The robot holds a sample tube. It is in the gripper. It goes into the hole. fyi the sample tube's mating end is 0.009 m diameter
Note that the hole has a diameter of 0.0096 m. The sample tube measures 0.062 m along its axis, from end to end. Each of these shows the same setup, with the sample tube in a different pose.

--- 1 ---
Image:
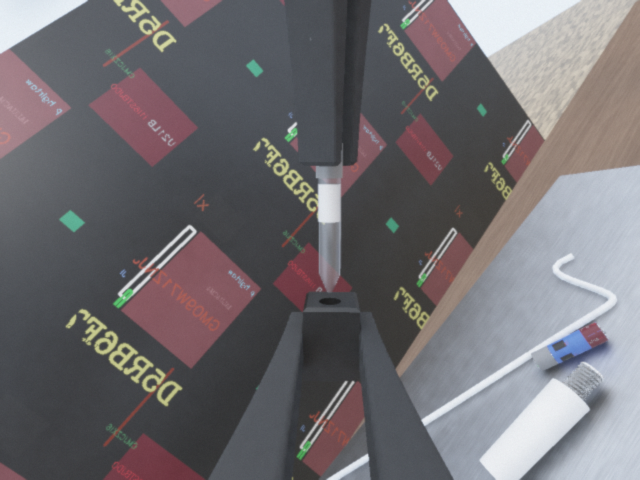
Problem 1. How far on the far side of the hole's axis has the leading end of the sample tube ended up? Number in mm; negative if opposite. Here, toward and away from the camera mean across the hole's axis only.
-0.1

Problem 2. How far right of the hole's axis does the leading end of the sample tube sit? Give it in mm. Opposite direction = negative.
-0.1

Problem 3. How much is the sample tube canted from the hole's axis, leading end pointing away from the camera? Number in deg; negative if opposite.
0

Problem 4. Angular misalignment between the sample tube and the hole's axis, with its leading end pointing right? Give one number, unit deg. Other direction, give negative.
0
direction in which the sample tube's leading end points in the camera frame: [0.00, 0.98, 0.18]

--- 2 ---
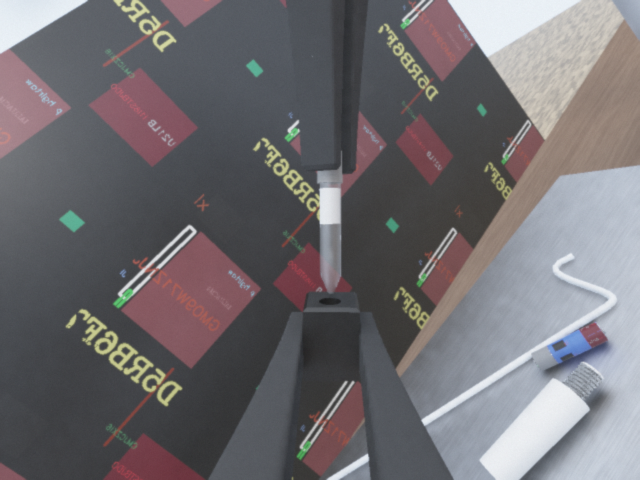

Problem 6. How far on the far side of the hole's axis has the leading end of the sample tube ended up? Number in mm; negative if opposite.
4.4

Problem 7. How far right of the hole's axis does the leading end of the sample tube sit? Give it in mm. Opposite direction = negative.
0.5

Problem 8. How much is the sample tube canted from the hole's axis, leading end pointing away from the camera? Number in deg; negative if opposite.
-9

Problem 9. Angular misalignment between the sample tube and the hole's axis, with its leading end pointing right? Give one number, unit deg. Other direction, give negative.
1
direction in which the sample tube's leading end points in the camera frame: [0.01, 1.00, 0.03]

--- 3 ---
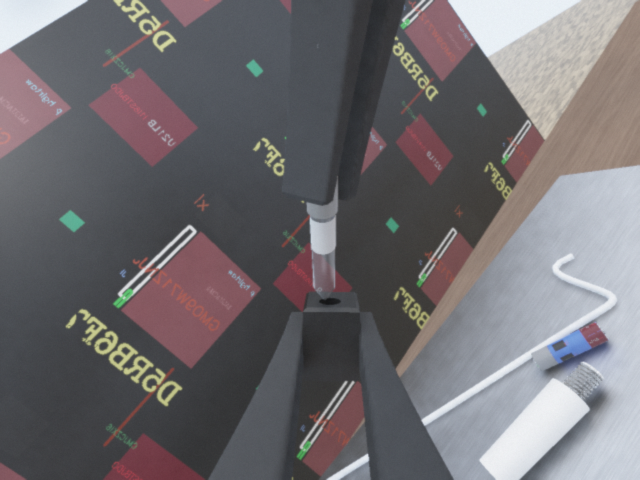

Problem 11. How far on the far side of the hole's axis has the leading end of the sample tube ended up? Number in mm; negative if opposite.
-1.0

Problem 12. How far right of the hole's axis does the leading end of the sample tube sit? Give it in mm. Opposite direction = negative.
-2.2

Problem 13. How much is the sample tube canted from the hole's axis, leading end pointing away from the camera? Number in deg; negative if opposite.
32

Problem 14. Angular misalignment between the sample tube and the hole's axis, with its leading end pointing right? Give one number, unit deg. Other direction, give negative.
1
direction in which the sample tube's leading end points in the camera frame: [0.01, 0.73, 0.68]

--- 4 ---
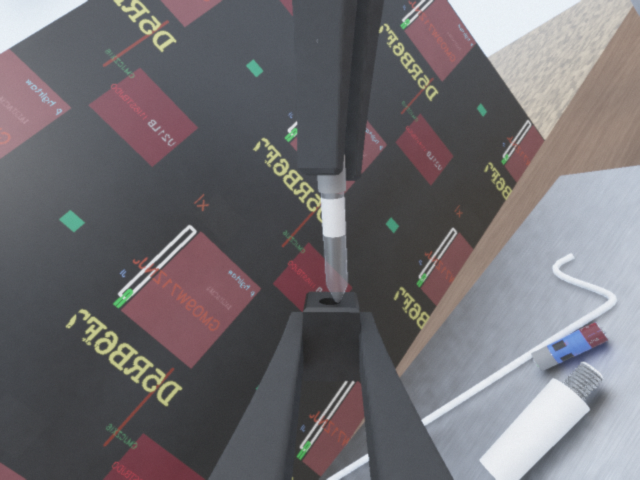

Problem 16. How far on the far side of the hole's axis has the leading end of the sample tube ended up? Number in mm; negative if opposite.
-1.9

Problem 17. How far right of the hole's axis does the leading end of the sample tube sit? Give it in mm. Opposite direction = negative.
3.4

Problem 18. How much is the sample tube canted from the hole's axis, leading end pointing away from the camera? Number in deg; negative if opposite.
9

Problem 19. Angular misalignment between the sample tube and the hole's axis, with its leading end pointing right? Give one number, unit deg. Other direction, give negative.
3
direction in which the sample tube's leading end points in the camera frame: [0.06, 0.94, 0.34]

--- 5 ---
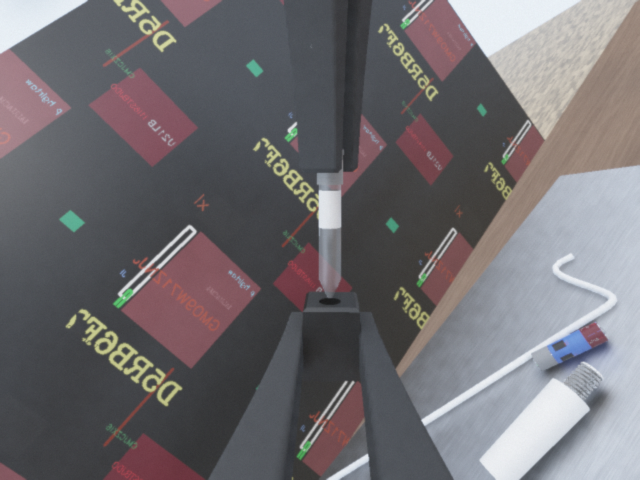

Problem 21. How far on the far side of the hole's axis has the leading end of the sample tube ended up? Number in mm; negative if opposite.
0.0

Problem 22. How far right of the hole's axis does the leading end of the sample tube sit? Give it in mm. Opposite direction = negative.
0.0

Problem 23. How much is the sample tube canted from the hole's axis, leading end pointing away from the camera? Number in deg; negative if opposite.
0

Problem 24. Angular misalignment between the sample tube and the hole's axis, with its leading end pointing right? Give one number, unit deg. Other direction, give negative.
0
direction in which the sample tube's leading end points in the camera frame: [0.00, 0.98, 0.18]

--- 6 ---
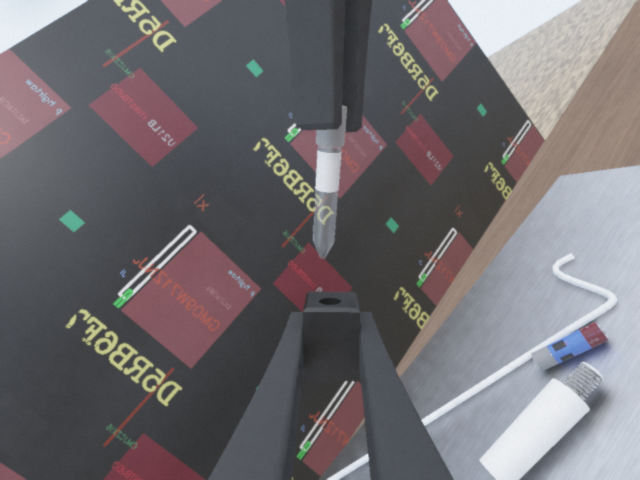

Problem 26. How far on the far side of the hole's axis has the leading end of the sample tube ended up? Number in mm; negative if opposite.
1.7

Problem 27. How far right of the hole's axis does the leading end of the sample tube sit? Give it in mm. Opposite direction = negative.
-3.2

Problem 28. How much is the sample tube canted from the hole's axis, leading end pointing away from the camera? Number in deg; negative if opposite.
14

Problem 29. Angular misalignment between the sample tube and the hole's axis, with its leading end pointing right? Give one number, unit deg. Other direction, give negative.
-4
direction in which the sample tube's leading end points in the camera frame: [-0.06, 0.91, 0.41]
